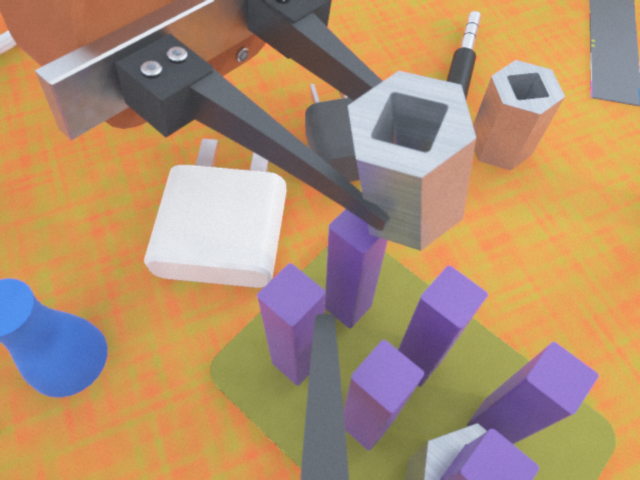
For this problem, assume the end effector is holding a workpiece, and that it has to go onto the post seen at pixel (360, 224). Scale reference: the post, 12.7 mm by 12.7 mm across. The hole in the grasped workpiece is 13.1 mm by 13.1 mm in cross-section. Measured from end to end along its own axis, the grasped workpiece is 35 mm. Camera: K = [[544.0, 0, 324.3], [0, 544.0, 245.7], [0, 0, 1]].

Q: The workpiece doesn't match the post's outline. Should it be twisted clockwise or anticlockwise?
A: clockwise

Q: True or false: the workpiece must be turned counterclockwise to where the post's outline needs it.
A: False

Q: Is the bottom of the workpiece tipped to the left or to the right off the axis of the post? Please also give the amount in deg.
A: 8.8° right

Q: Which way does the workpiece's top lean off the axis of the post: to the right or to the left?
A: Left

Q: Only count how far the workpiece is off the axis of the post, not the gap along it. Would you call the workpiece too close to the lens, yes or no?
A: No

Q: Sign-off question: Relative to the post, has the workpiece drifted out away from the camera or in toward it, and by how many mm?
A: Out away from the camera, 6.9 mm

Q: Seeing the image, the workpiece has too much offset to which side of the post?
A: The right

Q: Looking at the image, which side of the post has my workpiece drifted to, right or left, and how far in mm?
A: Right, 12.1 mm

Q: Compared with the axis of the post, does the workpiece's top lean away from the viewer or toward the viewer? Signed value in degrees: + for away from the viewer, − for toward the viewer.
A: -5.4

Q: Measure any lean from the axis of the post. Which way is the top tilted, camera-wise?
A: Toward the camera.

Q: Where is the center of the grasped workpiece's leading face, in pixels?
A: (411, 204)

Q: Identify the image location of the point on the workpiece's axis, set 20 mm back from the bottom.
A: (410, 161)

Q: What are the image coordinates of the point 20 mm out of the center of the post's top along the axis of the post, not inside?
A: (366, 181)

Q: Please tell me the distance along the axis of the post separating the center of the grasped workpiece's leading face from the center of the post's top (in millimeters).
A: 4.6

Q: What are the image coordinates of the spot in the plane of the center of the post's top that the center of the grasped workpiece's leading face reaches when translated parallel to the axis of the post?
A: (408, 213)
